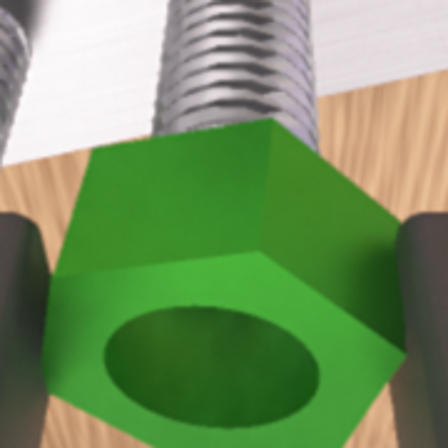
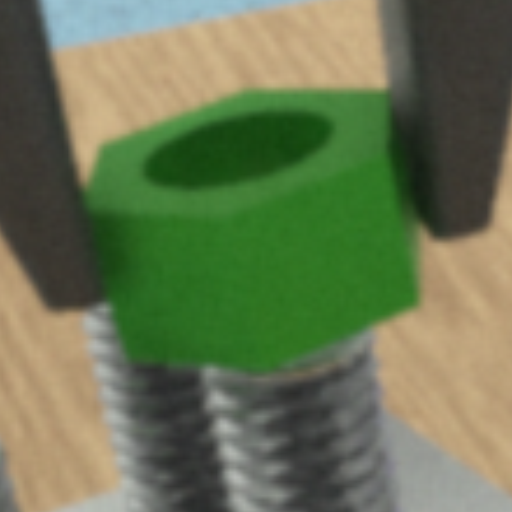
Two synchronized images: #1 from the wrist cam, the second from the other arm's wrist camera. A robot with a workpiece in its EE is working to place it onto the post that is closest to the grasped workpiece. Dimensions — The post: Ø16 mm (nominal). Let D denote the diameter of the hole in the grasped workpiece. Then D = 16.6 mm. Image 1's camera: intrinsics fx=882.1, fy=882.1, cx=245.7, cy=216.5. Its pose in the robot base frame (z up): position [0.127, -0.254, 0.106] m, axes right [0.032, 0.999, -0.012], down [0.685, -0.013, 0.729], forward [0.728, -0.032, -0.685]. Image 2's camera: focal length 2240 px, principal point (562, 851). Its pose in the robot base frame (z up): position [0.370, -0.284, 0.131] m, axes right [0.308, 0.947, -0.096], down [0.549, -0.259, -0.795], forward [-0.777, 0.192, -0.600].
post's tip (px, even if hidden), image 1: (233, 192)
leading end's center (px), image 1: (229, 239)
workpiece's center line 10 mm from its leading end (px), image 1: (216, 334)
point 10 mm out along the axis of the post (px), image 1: (230, 280)
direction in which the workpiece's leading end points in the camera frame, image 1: [0.09, -0.72, 0.68]
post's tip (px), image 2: (285, 333)
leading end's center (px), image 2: (278, 299)
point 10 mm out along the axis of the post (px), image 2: (265, 225)
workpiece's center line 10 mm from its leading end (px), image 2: (248, 189)
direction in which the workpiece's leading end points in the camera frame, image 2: [0.17, 0.77, 0.61]
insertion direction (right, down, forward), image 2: [0.10, 0.79, 0.60]
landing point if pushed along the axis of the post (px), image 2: (286, 341)
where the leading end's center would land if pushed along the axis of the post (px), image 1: (230, 206)
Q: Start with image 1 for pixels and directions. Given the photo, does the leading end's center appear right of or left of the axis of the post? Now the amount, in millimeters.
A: left, 0.2 mm
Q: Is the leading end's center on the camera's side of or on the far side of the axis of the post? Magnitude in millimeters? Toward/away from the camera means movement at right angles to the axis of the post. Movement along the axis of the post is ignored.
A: far side, 1.8 mm
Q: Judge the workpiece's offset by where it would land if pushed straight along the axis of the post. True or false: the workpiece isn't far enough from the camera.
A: False
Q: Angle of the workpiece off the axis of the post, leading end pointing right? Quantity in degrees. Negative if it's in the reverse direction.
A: 4
